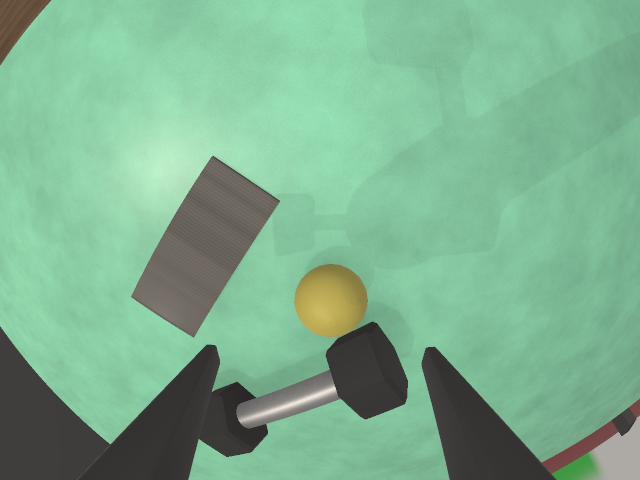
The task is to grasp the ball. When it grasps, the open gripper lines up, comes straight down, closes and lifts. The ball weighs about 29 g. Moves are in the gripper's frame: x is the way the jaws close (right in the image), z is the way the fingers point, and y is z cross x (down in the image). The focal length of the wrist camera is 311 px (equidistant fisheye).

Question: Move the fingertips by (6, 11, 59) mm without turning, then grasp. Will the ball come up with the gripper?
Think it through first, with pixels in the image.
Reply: Open fingertips: (255, 301) and (405, 302)
Their height above the table: 24 mm
Way in: clear.
The fingers overlap it by 21 mm from their tips.
Width at the pads: 45 mm
Once gripped, the pads press on it about 10° from head-on.
Weight: about 29 g
Center of mass: (331, 300), 1 mm horizontally from the middle of where it's gripped
The pads can hold that.
Answer: Yes.

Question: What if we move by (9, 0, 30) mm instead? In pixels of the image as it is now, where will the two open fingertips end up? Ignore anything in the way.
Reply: (249, 316) and (425, 316)

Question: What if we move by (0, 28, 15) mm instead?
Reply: (234, 370) and (406, 372)

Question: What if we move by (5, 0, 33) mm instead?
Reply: (243, 312) and (416, 313)

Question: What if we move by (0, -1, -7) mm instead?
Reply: (213, 363) and (427, 365)
